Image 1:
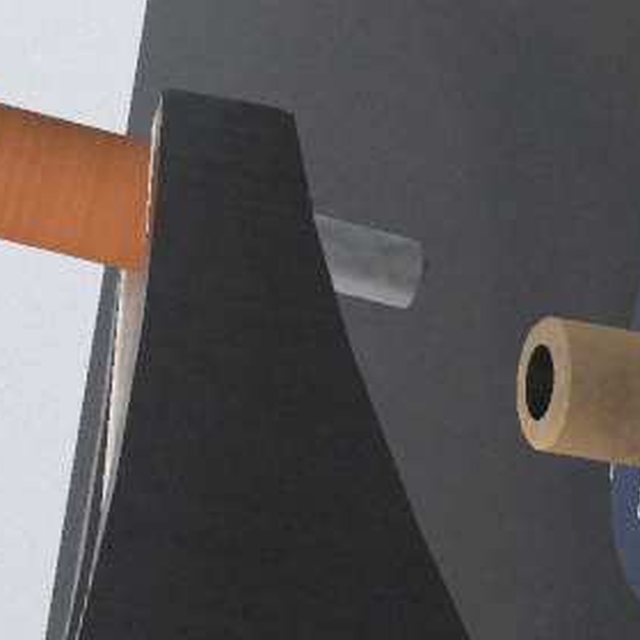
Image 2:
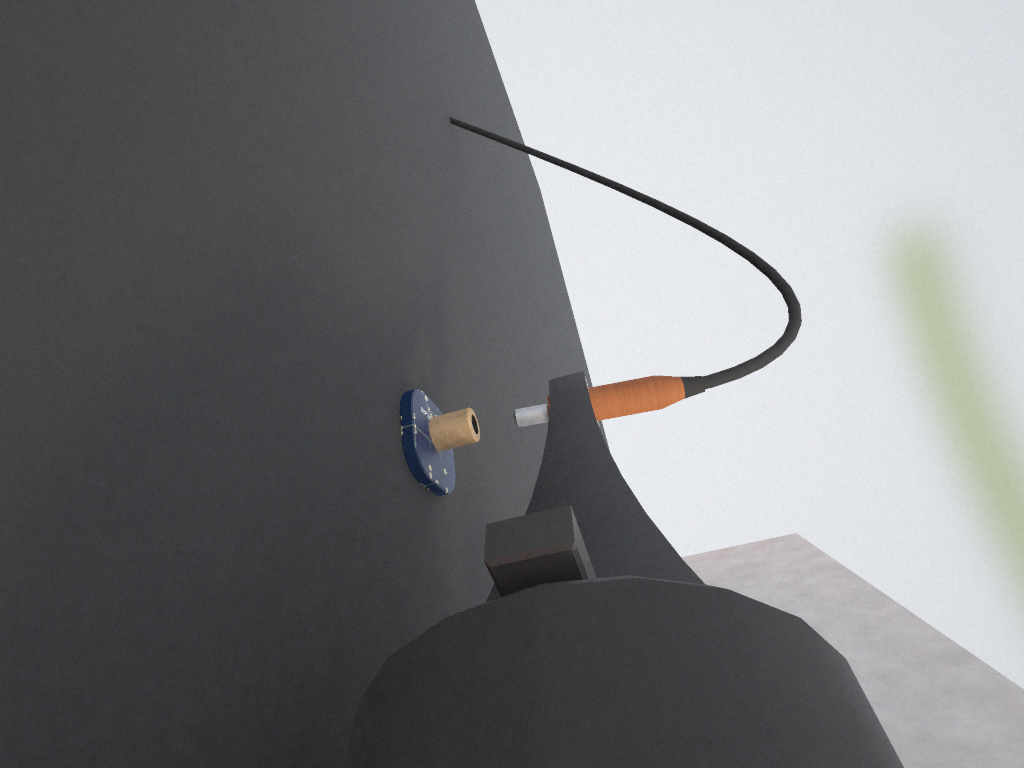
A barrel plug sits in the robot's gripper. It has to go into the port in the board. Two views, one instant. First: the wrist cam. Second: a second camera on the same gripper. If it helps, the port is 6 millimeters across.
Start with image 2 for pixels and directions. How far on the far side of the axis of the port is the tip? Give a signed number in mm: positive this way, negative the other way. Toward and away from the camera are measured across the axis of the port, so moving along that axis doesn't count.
6.5

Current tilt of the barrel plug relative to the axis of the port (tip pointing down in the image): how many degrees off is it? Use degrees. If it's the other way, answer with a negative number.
-4.0

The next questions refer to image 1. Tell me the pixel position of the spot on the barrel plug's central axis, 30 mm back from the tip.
(60, 185)

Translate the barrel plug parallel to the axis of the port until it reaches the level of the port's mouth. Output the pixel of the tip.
(544, 297)

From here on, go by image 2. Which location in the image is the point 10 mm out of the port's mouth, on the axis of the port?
(507, 416)

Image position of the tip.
(514, 418)

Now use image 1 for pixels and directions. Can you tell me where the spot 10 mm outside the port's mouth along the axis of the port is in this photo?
(419, 361)

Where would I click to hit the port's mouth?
(539, 381)

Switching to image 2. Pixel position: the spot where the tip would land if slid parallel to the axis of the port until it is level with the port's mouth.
(480, 427)

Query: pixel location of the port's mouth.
(474, 424)

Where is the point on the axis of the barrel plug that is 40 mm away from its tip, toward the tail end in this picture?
(648, 394)

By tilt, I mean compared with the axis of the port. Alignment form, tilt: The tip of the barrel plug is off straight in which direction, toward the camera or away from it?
The tip is off straight by 2.9° toward the camera.

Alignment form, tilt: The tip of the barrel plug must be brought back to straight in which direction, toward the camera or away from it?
The tip must be brought back 2.9° away from the camera.

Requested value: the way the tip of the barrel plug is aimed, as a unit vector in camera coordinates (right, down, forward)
[-0.98, 0.19, 0.10]

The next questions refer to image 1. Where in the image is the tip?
(418, 276)

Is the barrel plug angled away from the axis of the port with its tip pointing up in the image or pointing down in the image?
Down
